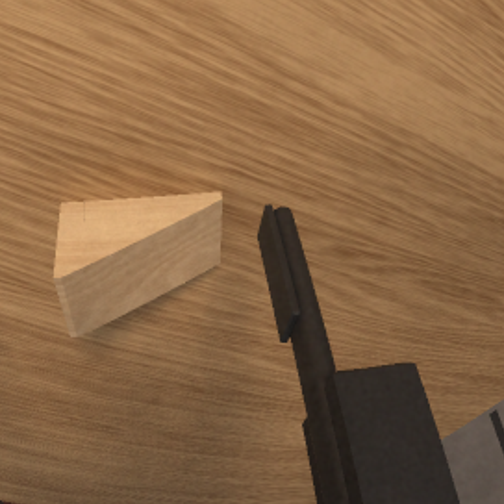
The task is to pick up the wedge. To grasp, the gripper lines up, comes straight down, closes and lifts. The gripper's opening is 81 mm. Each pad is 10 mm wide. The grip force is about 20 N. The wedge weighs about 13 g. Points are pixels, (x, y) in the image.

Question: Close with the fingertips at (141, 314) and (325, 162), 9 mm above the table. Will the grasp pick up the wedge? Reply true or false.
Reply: false
